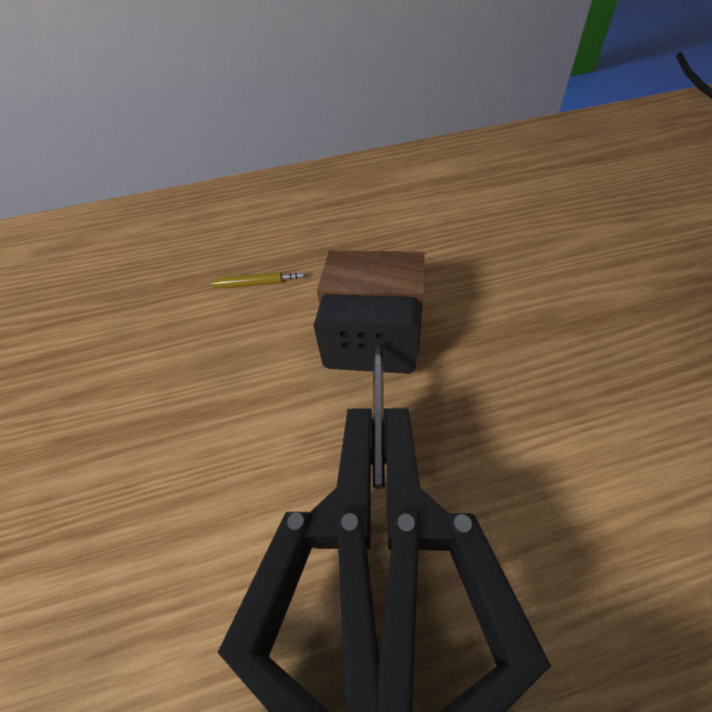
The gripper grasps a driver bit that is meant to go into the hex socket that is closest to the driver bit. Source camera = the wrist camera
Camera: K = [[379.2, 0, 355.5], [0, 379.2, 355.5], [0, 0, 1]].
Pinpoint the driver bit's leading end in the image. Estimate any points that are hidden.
(377, 345)
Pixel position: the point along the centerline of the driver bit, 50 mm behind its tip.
(378, 459)
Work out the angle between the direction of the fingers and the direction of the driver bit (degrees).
0.0°
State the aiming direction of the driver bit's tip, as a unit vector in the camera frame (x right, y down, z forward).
[0.03, -0.76, 0.65]
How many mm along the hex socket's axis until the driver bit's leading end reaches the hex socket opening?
3.6 mm
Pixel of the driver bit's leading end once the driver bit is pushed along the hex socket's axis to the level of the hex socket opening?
(378, 339)
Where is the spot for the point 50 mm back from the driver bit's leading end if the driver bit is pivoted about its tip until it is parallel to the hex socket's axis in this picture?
(363, 458)
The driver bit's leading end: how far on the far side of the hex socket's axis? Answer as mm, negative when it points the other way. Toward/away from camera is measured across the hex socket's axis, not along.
2.0
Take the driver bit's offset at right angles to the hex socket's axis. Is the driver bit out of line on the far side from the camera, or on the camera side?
On the far side from the camera, 2.0 mm.
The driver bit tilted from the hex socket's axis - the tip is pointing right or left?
Left
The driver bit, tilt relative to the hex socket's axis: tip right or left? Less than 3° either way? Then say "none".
Left
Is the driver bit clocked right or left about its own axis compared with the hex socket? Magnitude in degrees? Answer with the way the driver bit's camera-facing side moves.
Unclear from this view: somewhere between 31.0° left and 4.0° right. I'd look again from closer, or from another side.
